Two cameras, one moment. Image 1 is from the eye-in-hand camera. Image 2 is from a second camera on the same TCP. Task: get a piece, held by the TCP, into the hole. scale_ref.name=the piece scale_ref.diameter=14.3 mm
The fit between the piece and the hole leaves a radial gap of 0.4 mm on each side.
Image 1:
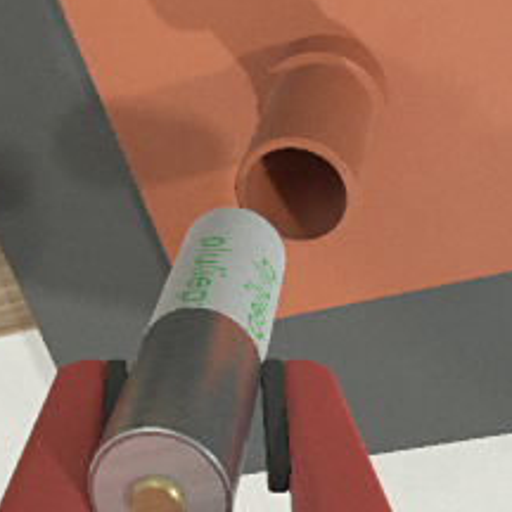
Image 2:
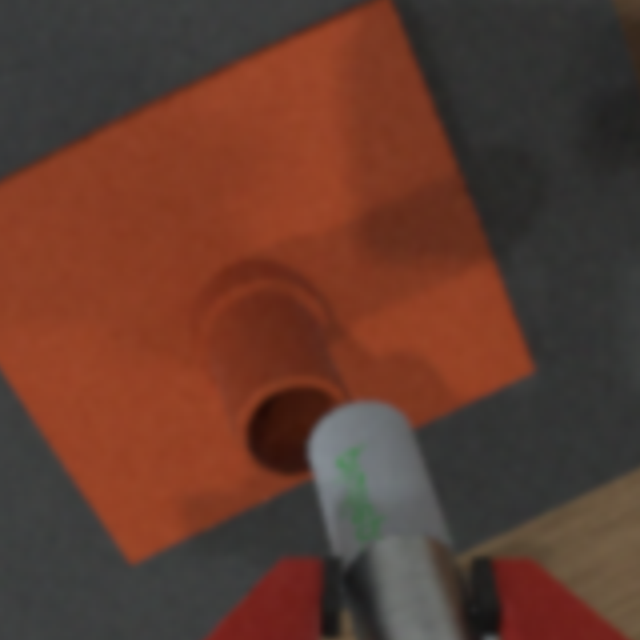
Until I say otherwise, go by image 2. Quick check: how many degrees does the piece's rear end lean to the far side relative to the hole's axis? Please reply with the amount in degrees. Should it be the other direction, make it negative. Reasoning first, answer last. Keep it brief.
If it were straight, the piece would be seen about 35° from end-on
It's seen about 39° from end-on
Its rear end leans 39 - 35 = 4° to the far side, so its tip points to the near side
Answer: 4
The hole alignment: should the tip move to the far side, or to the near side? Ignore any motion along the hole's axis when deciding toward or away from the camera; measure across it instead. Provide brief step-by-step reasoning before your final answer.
Image 2: tip at (361, 442), hole at (297, 431)
Image 1: tip at (234, 254), hole at (295, 194)
Let g be the gap along the axis, d the offset away from image 2's camera, and s the offset to the right in image 2
s ≈ 7.6 mm
In image 2 it looks 4.6 mm out along the axis: 0.55 g + 0.83 d - 0.03 s = 4.6
In image 1 it looks 10.4 mm out along the axis: 0.5 g - 0.73 d + 0.46 s = 10.4
Solving: g = 11.3 mm, d = -1.7 mm
Answer: far side
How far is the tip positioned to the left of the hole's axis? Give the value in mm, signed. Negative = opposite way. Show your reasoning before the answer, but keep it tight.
Tip at (361, 442), hole at (297, 431)
Gap along the axis ≈ 11.2 mm
Pushed straight in, it lands at (342, 401)
Its miss has a component of 53.2 px right
Scale that way ≈ 6.96 px/mm
Offset = 53.2 / 6.96 = 7.6 mm
Answer: -7.6
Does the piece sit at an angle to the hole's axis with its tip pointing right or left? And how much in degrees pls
5° right
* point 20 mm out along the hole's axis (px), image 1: (271, 270)
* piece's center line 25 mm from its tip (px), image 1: (203, 353)
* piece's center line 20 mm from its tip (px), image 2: (389, 539)
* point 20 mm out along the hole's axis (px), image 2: (327, 509)
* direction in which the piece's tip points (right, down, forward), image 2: [-0.18, -0.65, 0.74]
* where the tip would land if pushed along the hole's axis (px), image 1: (249, 213)
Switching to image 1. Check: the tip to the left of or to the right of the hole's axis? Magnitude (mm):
5.4 mm left
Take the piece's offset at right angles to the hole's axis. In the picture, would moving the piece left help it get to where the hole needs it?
No
